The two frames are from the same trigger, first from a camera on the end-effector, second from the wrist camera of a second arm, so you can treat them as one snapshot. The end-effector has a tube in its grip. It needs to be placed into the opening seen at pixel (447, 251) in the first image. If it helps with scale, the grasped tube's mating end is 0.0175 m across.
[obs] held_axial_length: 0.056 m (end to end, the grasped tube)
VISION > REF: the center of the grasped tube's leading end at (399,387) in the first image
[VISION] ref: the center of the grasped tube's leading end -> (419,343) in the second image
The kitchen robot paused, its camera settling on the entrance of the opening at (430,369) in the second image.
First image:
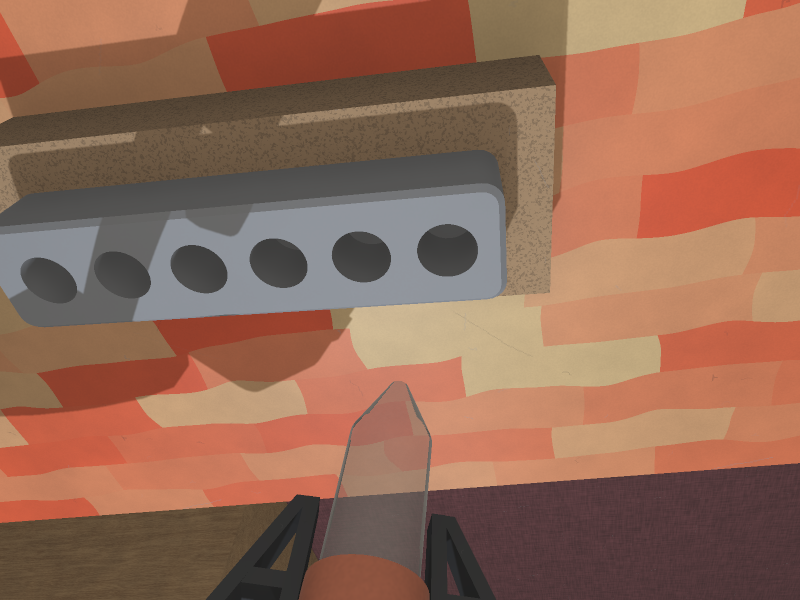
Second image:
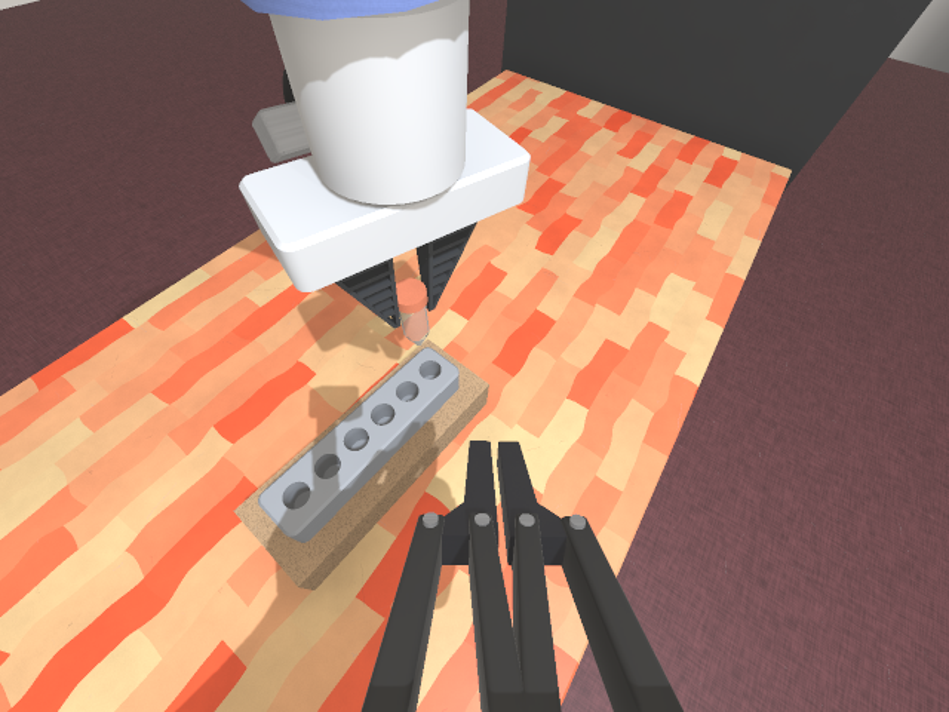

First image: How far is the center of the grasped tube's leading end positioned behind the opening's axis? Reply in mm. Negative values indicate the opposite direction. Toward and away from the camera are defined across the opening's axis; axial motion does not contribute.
5
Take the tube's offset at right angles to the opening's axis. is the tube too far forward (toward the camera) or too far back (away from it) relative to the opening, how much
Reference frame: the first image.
too far back, 5 mm
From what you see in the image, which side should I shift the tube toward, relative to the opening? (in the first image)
The right
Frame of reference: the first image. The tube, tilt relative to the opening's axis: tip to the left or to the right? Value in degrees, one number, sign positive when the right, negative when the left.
2
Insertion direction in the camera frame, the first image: [0.07, -0.58, 0.81]
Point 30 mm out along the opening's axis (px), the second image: (428,350)
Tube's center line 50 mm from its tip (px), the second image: (410,297)
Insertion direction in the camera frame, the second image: [-0.04, 0.55, 0.84]
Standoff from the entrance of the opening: 55 mm
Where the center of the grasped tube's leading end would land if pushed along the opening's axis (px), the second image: (423,381)
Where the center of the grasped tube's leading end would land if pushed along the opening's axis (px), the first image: (411,263)
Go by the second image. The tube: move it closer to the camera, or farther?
Farther
